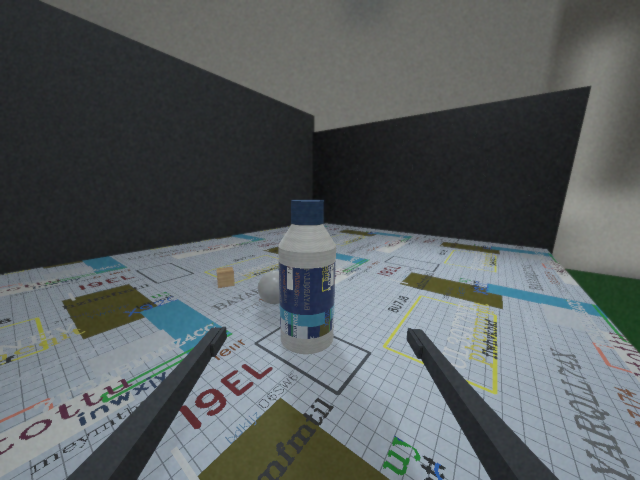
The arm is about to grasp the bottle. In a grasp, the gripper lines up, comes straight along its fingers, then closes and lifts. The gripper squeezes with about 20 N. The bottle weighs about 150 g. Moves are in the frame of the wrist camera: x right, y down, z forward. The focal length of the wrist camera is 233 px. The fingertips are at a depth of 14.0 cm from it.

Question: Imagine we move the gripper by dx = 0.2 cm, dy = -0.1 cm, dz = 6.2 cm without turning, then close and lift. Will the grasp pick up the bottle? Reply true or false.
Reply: false
